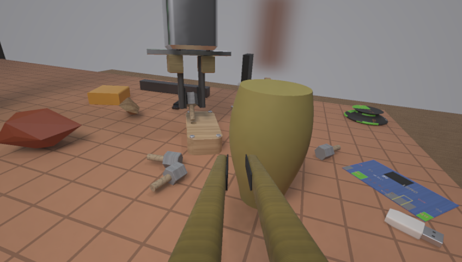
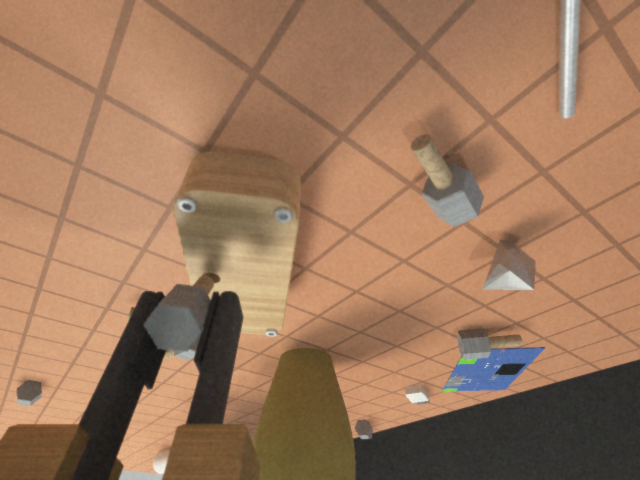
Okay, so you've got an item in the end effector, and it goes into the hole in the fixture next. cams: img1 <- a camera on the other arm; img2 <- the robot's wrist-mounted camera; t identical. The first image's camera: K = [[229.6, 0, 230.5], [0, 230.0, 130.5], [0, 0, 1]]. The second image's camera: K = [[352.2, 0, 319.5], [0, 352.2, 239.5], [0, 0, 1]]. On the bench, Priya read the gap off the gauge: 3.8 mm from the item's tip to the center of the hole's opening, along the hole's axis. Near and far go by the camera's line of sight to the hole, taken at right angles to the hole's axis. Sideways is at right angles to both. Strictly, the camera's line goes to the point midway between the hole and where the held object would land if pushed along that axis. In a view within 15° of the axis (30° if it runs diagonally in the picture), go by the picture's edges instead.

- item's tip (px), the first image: (192, 119)
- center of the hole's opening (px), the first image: (193, 123)
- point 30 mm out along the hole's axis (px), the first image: (193, 101)
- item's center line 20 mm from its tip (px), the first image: (191, 105)
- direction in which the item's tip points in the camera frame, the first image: [0.11, 0.98, -0.15]
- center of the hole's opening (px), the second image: (211, 278)
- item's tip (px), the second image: (205, 283)
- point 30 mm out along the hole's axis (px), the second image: (193, 348)
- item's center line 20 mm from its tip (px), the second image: (189, 305)
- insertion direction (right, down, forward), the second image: [0.00, -0.75, 0.66]
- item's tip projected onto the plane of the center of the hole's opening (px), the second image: (207, 275)
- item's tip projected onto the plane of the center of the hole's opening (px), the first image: (192, 122)

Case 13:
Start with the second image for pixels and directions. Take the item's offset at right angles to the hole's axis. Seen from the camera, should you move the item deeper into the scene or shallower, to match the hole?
Deeper

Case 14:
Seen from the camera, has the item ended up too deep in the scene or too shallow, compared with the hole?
Too shallow

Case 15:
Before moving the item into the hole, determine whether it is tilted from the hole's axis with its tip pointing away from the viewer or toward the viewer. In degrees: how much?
32.2° away

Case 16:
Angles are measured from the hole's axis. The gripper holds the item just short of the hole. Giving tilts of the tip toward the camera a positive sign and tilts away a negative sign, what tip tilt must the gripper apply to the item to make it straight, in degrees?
+32.2°

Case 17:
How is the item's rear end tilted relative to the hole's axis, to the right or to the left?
left

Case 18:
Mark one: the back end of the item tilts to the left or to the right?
left
